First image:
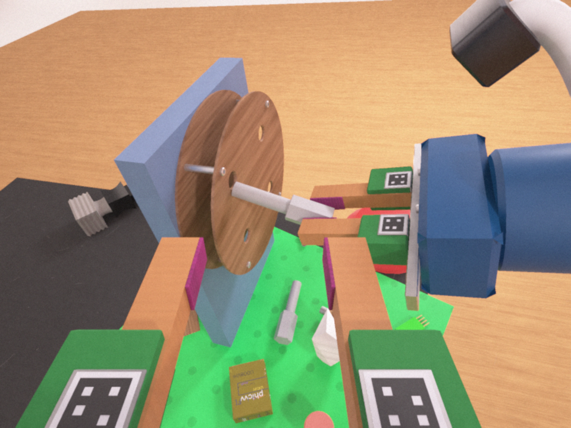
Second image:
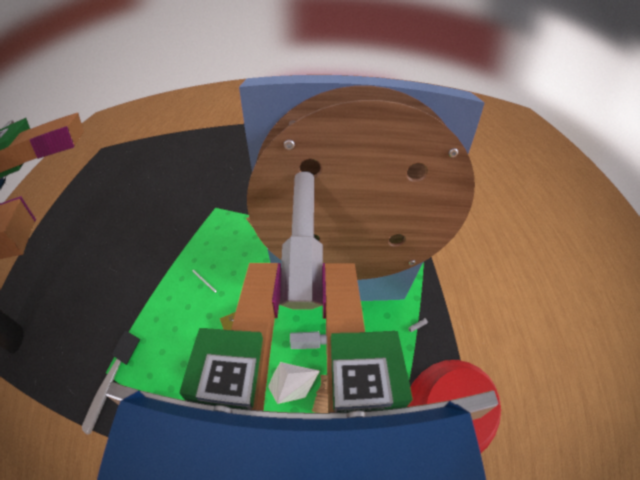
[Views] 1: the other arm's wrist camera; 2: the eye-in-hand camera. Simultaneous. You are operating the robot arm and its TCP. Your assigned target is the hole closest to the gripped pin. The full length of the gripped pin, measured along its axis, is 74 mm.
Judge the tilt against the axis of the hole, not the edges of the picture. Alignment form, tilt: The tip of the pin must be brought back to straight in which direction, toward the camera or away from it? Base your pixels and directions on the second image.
The tip must be brought back 15° away from the camera.

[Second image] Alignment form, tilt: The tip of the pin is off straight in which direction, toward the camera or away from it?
The tip is off straight by 15° toward the camera.

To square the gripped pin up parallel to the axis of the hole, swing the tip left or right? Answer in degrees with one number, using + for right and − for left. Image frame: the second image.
1

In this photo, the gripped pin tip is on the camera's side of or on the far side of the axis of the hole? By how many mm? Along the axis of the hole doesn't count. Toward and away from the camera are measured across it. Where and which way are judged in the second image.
5.4 mm to the far side
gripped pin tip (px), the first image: (234, 188)
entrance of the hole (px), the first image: (232, 180)
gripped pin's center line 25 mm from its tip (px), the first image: (266, 199)
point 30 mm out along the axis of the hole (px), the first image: (271, 184)
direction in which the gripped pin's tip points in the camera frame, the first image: [-0.94, -0.32, 0.08]
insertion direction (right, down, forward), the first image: [-0.95, -0.14, 0.27]
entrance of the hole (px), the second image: (310, 169)
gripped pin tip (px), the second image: (304, 178)
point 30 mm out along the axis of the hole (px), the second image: (308, 202)
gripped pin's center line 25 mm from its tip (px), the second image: (303, 214)
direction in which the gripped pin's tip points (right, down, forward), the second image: [0.00, -0.90, 0.43]
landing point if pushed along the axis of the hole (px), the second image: (304, 176)
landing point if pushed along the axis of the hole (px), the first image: (232, 188)
